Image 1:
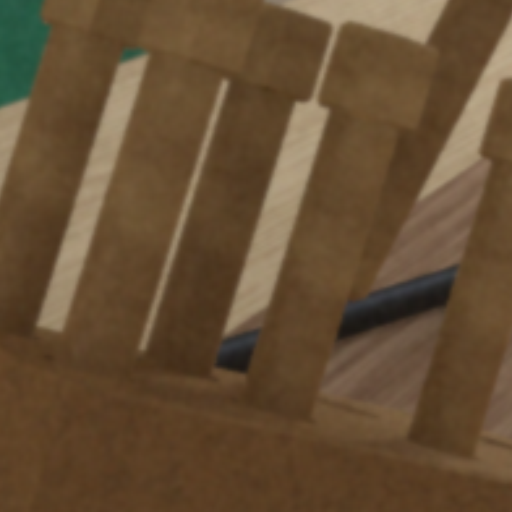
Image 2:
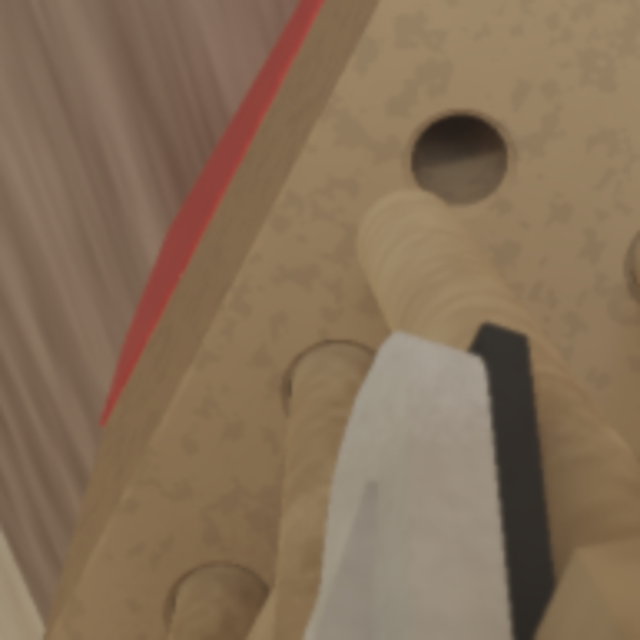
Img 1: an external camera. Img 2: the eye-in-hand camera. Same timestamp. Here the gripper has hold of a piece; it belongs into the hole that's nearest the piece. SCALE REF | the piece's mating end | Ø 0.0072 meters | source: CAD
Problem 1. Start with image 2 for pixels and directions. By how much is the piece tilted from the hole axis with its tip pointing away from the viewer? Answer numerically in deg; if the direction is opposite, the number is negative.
8
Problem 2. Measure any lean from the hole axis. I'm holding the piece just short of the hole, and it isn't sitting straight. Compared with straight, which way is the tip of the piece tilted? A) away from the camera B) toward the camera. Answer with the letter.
A
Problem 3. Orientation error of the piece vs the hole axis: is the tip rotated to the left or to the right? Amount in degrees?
Left, 8 degrees
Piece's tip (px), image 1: (332, 290)
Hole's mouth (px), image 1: (338, 405)
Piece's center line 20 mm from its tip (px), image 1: (417, 128)
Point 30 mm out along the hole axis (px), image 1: (420, 141)
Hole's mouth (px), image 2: (460, 163)
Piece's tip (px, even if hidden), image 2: (406, 237)
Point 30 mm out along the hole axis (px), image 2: (491, 351)
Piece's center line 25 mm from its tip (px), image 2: (474, 352)
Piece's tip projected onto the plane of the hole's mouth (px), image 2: (402, 174)
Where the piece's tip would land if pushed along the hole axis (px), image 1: (300, 393)
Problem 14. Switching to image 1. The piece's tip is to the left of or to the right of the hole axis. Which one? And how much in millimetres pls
Left, 4.3 mm
